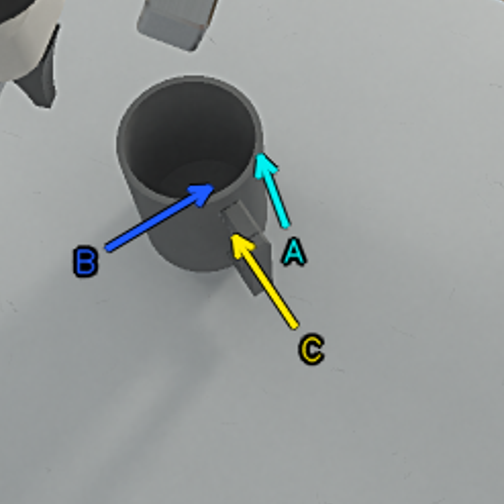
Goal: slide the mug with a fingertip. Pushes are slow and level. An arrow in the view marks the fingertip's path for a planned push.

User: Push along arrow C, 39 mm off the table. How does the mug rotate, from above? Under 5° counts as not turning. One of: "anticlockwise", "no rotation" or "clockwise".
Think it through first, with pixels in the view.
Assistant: The push goes from (294, 325) to (235, 237).
In the view, it goes mostly up.
The center of mass is at (205, 192).
The push's line passes through the center of mass.
Pushing up, through the center of mass, slides it with almost no turn.
Answer: no rotation
